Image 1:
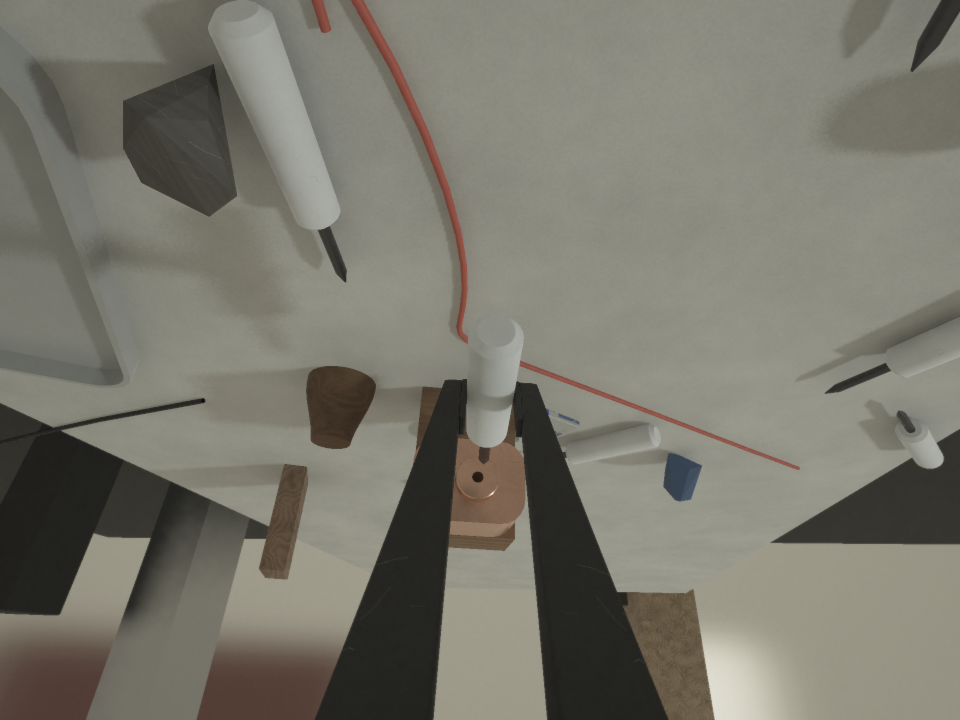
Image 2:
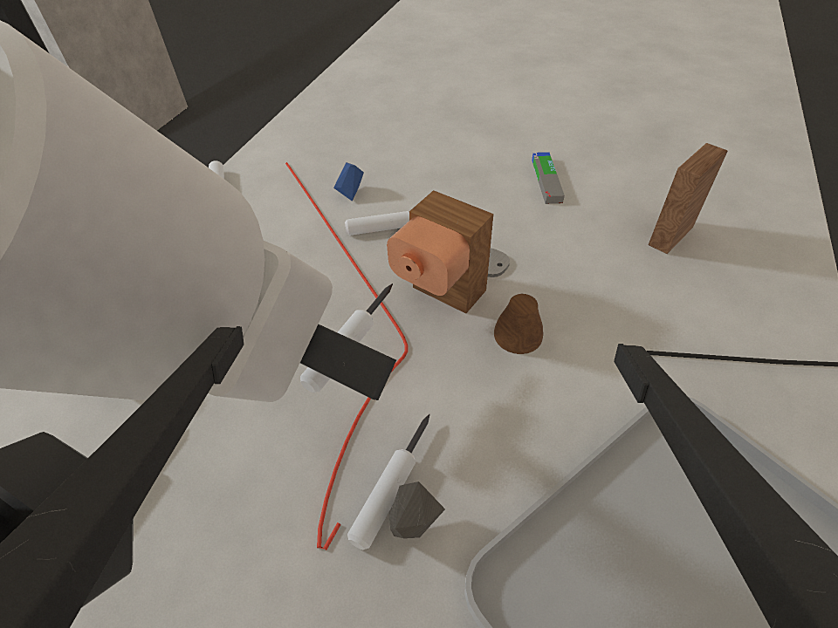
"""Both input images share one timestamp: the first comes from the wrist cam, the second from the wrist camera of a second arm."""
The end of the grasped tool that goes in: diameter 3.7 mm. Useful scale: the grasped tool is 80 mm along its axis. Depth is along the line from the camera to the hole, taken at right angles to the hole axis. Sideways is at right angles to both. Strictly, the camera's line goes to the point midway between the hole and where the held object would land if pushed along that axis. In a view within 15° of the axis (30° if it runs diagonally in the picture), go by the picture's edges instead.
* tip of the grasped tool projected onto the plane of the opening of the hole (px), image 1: [478, 477]
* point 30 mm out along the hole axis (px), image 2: [377, 298]
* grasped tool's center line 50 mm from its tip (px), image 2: [342, 344]
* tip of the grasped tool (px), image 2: [392, 283]
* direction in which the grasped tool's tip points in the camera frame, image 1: [-0.03, 0.54, 0.84]
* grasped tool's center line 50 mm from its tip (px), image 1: [490, 396]
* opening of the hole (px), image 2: [408, 268]
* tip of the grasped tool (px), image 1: [483, 463]
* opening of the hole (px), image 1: [477, 477]
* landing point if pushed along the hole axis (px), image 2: [408, 268]
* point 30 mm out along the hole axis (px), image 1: [488, 449]
